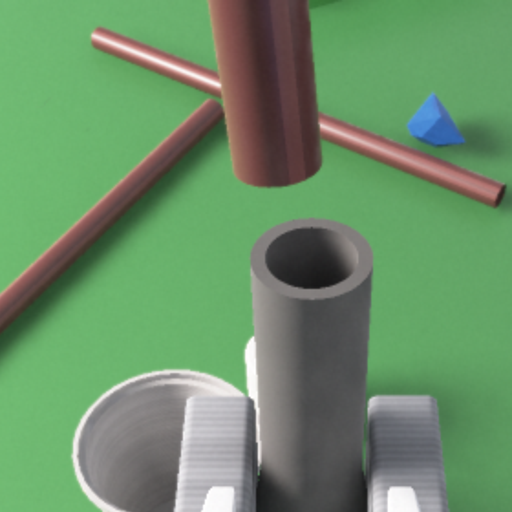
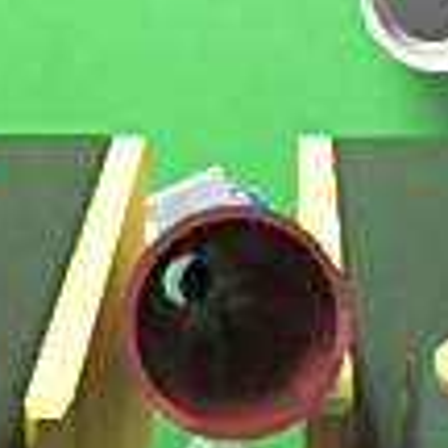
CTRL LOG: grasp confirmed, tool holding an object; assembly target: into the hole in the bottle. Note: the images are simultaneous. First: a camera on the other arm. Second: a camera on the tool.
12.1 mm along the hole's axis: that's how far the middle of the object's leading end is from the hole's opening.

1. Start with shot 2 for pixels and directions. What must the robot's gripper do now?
Swing the object's rear end 5° left and 7° down in the image, pivoting on its tip. Shift the object 2.4 mm right and 2.3 mm down in the image. Then slide it straight in.
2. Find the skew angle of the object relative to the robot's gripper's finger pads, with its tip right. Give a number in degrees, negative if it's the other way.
-5
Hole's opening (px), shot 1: [311, 257]
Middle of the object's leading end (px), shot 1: [277, 164]
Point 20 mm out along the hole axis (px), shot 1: [311, 79]
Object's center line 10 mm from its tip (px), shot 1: [265, 58]
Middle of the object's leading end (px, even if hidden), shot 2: [188, 280]
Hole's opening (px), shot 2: [207, 284]
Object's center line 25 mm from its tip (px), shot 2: [190, 282]
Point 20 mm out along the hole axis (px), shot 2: [200, 303]
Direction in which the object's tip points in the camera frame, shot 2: [-0.10, 0.17, 0.98]
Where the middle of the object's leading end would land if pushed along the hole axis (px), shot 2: [193, 270]
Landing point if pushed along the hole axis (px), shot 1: [280, 265]
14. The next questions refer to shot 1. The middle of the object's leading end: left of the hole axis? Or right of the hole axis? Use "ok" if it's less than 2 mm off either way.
Left
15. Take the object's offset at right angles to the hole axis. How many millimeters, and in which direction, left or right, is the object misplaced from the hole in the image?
3.1 mm, left
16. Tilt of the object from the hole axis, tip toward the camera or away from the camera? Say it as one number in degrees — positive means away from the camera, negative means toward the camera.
-7
